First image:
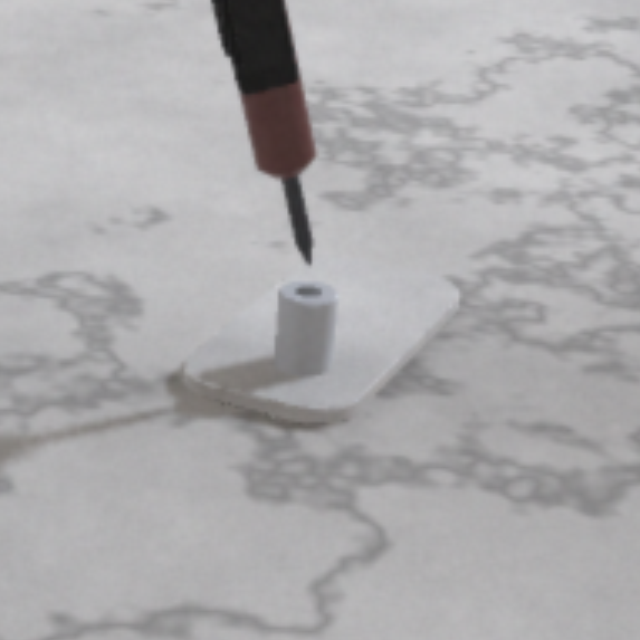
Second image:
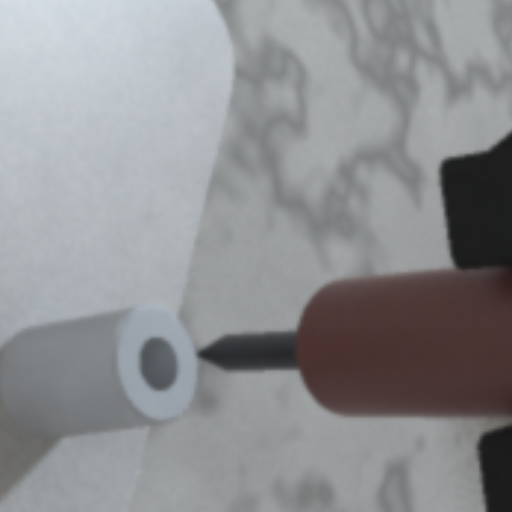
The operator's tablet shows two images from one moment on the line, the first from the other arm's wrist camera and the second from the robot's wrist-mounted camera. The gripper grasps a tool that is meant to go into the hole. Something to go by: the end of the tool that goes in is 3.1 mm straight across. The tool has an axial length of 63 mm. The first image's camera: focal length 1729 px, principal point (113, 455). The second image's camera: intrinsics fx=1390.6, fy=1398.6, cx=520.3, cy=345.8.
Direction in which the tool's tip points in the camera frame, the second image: [-0.72, 0.03, 0.70]
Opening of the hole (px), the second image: (158, 363)
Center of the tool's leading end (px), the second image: (198, 354)
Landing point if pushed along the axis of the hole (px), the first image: (307, 291)
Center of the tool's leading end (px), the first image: (309, 265)
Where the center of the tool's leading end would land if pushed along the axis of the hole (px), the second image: (156, 361)
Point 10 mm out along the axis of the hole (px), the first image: (313, 239)
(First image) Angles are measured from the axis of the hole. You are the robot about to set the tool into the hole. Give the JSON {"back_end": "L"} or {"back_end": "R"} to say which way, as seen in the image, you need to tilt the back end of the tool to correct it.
{"back_end": "R"}
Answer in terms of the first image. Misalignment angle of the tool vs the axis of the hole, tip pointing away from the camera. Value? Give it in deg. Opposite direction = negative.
6
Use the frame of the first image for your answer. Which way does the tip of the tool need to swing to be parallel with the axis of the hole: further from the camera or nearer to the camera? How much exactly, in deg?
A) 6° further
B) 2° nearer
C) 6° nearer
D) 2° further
C
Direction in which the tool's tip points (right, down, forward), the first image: [0.25, 0.81, 0.53]
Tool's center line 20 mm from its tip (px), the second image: (343, 347)
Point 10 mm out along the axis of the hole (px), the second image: (246, 350)
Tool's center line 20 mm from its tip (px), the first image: (287, 164)
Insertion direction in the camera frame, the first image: [-0.02, 0.87, 0.49]
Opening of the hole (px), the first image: (308, 291)
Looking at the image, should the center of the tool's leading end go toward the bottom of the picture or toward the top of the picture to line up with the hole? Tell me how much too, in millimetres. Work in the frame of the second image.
0.3 mm down
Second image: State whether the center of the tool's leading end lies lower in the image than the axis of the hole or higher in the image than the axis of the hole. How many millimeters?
0.3 mm higher
